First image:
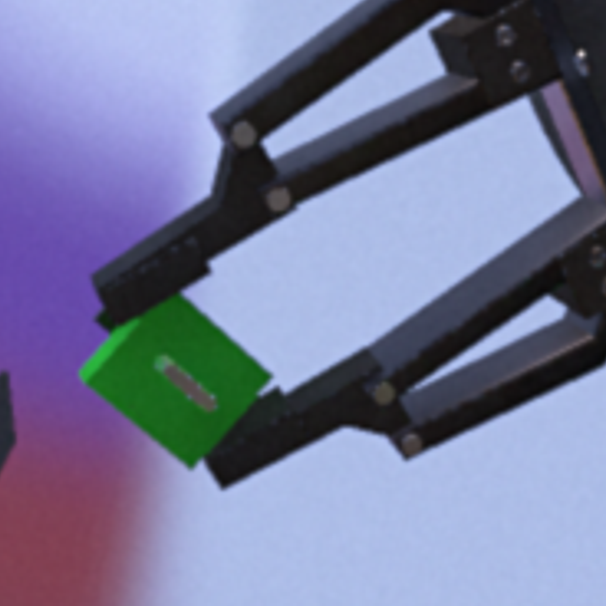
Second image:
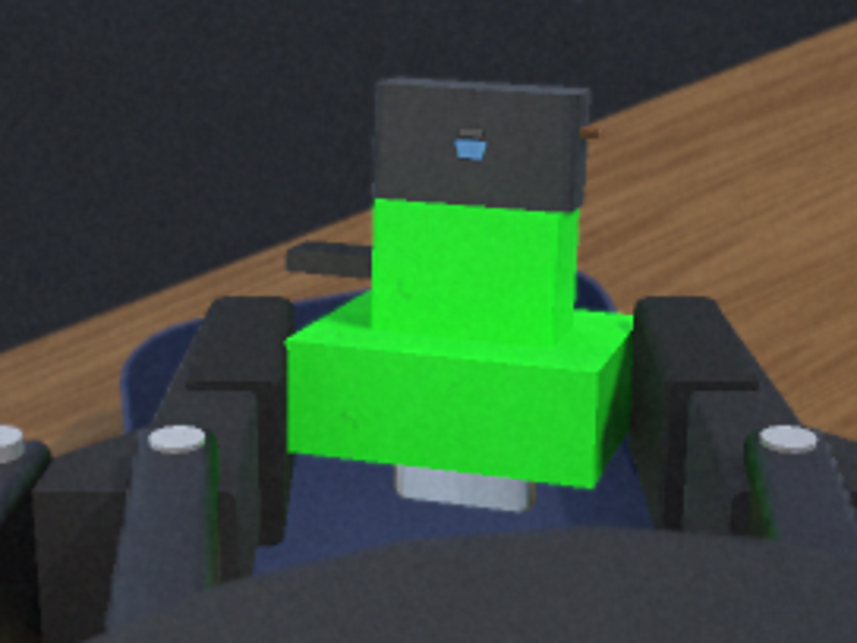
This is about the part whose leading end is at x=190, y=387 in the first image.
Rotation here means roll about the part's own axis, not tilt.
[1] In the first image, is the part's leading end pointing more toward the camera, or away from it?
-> toward

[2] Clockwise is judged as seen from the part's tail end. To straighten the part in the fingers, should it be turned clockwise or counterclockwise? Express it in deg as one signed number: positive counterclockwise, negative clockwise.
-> +16

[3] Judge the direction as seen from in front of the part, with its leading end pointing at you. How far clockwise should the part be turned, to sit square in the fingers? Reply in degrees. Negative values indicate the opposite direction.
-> +16
